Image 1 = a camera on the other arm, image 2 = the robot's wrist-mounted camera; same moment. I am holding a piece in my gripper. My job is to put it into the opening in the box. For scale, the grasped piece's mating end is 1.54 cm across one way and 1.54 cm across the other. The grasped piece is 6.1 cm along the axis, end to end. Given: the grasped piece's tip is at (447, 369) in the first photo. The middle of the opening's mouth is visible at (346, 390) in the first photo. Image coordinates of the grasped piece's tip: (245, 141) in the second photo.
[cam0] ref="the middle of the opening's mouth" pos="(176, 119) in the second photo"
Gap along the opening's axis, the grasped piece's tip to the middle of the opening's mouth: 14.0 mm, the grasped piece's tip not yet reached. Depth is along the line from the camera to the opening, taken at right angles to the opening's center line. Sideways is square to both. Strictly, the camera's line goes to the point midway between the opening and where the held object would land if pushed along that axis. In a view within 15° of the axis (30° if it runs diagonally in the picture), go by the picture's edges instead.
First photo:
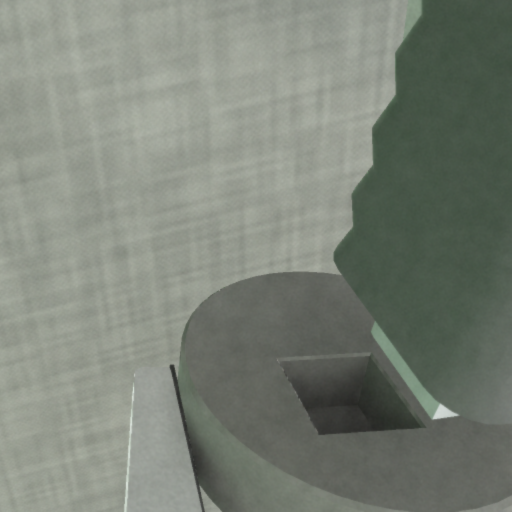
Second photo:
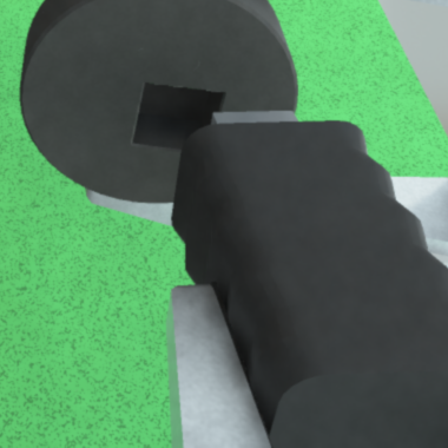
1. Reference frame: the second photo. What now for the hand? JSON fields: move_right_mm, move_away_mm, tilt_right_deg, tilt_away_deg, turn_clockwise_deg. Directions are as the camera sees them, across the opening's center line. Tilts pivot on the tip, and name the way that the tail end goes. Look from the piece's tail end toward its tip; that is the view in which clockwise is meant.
{"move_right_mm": -12.7, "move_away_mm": 3.2, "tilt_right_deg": -8, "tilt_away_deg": -3, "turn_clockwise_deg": 5}
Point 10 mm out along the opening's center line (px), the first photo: (357, 343)
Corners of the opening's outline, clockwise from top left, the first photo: (279, 359), (370, 354), (422, 425), (319, 432)
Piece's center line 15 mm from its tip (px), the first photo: (483, 295)
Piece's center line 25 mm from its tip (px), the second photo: (288, 235)
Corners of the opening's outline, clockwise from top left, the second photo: (144, 84), (223, 93), (207, 154), (132, 144)
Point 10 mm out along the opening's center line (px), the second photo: (180, 149)
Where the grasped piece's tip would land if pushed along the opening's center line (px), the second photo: (235, 99)
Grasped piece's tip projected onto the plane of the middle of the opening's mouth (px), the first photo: (425, 439)
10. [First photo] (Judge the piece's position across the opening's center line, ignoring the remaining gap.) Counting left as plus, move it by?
12 mm
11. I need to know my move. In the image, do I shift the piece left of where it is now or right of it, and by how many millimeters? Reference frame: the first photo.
Left of it, 12 mm
